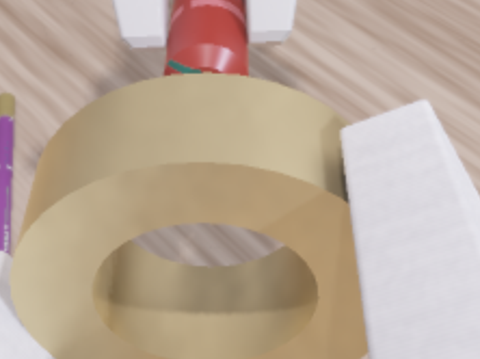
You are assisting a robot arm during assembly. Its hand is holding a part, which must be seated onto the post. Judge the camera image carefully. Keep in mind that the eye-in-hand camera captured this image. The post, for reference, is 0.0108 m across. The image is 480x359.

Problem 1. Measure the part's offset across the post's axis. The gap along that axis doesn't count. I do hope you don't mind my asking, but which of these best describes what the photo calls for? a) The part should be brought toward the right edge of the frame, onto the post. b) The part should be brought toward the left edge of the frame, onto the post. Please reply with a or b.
b
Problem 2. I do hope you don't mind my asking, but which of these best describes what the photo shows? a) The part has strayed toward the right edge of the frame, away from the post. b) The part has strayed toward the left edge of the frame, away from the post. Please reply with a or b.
a
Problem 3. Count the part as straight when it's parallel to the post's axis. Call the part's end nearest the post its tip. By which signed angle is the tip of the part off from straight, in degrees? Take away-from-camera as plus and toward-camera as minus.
-5°
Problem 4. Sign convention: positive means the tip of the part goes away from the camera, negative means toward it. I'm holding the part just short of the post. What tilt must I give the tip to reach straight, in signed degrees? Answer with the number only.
5
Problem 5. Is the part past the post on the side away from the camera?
No
